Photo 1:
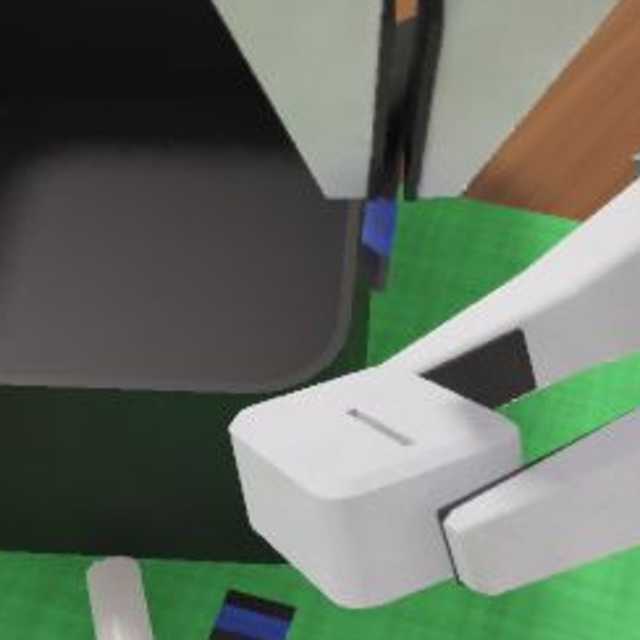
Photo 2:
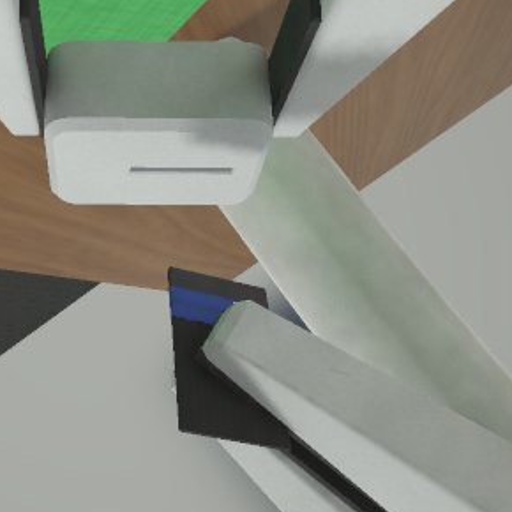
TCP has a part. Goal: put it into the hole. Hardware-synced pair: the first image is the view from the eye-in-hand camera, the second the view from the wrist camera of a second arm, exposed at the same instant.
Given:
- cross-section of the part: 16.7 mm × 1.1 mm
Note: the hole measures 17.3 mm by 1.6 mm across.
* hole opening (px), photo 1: (379, 425)
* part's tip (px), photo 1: (370, 282)
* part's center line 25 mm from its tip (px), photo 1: (401, 60)
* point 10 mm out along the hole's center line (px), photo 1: (366, 350)
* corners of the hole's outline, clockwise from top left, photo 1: (344, 410), (355, 406), (417, 441), (406, 445)
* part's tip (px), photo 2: (217, 279)
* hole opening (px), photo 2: (181, 170)
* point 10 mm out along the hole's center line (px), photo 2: (182, 224)
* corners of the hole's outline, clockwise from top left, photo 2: (130, 168), (233, 168), (231, 173), (130, 172)
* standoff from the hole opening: 20 mm
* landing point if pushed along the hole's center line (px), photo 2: (212, 171)
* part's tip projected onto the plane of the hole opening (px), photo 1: (396, 436)
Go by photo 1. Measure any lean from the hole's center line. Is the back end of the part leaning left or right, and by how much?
Right, 17.8°
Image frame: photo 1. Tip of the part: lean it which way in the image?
Right
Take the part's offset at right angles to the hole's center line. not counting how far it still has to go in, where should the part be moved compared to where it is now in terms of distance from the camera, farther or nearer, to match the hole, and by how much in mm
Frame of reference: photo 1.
farther, 5 mm
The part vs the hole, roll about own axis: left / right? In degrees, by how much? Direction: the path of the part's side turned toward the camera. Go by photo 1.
left, 18.8°
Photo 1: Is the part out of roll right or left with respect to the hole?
left
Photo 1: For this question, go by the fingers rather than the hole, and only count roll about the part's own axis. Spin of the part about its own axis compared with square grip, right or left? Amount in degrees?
right, 5.6°
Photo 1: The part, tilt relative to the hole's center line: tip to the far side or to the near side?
near side
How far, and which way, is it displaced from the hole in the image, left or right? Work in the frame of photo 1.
2 mm right
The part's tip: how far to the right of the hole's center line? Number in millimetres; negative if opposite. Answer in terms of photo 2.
5
